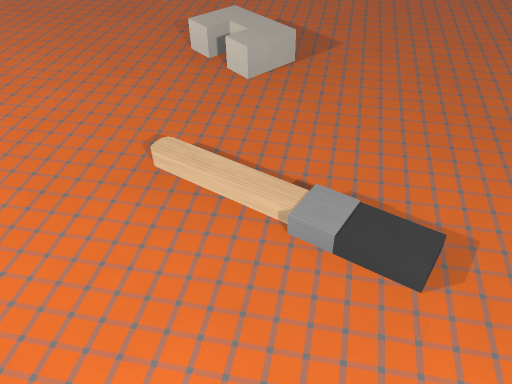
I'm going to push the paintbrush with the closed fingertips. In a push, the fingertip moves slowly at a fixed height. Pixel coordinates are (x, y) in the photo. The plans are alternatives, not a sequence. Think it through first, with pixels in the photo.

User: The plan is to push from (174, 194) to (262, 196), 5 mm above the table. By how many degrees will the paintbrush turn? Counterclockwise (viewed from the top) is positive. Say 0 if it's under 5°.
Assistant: Center of mass: (291, 204)
Looking along the push, its line passes 8 mm left of the center of mass.
Pushing on the left turns it clockwise.
Answer: -16

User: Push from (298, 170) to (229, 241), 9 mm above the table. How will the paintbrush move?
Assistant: Center of mass: (291, 204)
Looking along the push, its line passes 10 mm right of the center of mass.
Pushing on the right turns it counterclockwise.
Answer: It slides, and turns counterclockwise by about 40° (seen from above).

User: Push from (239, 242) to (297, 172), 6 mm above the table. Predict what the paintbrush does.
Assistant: Center of mass: (291, 204)
Looking along the push, its line passes 10 mm left of the center of mass.
Pushing on the left turns it clockwise.
Answer: It slides, and turns clockwise by about 30° (seen from above).
